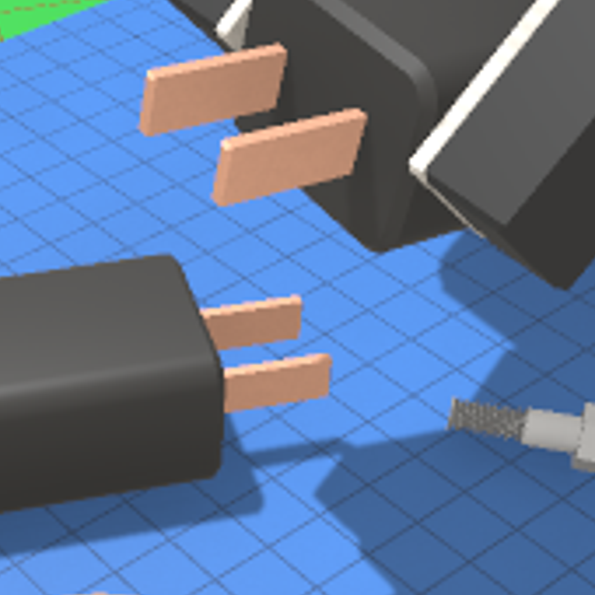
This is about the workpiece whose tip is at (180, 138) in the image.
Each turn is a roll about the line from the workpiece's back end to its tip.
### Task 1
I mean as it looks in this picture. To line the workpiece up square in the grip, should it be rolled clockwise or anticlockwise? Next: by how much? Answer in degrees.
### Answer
4° anticlockwise
